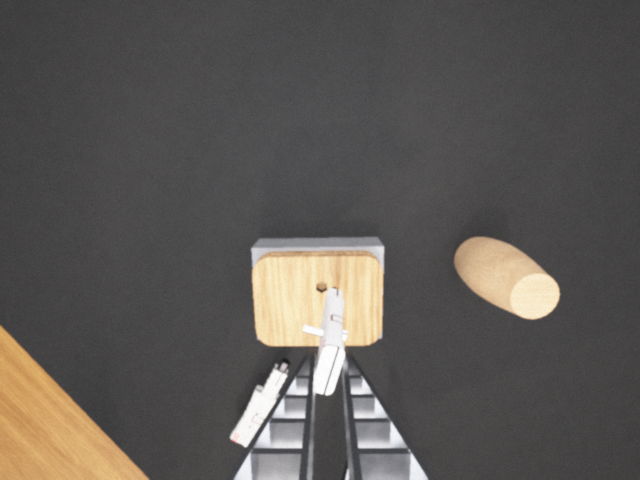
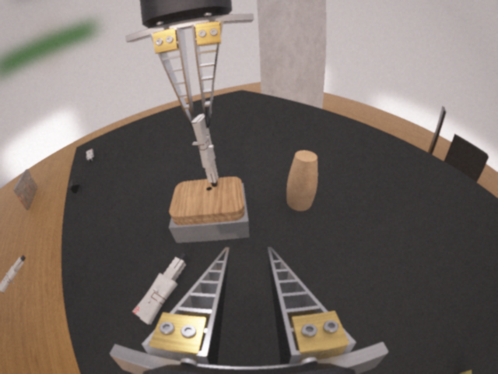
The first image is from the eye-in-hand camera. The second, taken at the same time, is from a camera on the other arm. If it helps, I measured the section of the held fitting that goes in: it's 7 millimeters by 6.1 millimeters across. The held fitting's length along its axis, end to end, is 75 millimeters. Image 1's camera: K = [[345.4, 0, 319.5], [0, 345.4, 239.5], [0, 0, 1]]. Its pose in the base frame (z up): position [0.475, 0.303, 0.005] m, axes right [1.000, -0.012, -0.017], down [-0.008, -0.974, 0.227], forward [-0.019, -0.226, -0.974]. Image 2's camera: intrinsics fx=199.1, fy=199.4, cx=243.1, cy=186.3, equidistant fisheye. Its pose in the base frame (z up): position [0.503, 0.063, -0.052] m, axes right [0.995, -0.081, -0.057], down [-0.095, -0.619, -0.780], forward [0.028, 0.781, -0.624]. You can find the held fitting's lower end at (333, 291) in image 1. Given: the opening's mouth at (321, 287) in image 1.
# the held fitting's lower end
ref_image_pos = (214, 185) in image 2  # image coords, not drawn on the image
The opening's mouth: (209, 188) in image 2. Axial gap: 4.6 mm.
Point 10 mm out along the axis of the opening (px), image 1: (321, 293)
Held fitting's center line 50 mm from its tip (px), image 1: (330, 335)
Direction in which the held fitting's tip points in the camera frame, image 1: [0.07, -0.23, 0.97]
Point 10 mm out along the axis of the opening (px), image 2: (207, 181)
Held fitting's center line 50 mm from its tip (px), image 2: (204, 143)
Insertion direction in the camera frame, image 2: [0.06, 0.78, 0.62]
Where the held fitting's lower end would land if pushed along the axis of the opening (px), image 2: (215, 188)
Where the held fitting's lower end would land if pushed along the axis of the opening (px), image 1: (333, 288)

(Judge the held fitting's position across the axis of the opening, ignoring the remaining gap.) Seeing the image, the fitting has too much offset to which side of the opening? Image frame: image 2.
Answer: The right

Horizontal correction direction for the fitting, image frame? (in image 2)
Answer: left

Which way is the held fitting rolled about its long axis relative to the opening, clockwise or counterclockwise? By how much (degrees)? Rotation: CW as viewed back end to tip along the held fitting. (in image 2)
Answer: Clockwise, 16 degrees

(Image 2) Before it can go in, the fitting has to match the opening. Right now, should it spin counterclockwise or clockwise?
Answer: counterclockwise

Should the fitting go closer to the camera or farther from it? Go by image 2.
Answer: Farther

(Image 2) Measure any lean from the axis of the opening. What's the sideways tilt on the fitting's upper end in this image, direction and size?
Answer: Left, 3°

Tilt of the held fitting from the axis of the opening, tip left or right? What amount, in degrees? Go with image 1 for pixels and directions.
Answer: Right, 3 degrees
